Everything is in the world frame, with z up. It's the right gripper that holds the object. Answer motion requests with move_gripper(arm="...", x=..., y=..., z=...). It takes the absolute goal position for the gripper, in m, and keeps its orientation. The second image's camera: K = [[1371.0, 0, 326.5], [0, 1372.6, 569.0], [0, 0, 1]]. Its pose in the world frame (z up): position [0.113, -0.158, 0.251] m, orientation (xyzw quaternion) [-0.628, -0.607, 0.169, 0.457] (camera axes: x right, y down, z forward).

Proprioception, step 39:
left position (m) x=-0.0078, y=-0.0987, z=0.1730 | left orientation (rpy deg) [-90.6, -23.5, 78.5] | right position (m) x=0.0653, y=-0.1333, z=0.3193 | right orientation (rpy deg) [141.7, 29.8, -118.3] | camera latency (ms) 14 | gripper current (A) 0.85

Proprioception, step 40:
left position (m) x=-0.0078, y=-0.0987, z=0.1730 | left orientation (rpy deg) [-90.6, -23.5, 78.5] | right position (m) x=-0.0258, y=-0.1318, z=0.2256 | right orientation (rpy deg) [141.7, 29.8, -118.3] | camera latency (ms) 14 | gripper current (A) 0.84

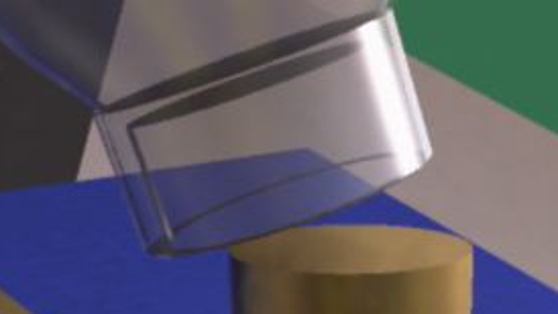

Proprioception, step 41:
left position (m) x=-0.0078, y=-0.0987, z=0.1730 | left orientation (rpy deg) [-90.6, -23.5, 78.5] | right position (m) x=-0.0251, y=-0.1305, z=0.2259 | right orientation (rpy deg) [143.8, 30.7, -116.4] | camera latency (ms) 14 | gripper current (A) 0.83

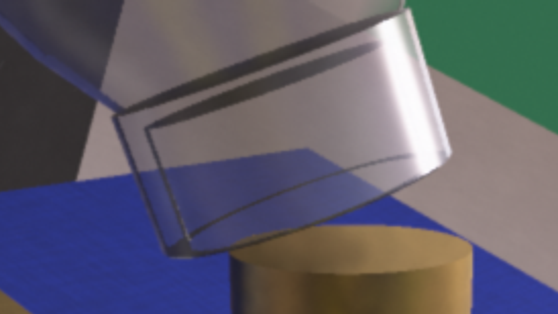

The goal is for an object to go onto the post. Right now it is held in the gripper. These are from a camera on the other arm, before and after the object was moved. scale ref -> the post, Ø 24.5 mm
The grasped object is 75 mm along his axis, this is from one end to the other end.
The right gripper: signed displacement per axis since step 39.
x=-0.0904, y=0.0028, z=-0.0934
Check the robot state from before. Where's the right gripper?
x=-0.0251, y=-0.1305, z=0.2259
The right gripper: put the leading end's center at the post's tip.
move_gripper(arm="right", x=-0.0247, y=-0.1246, z=0.2228)
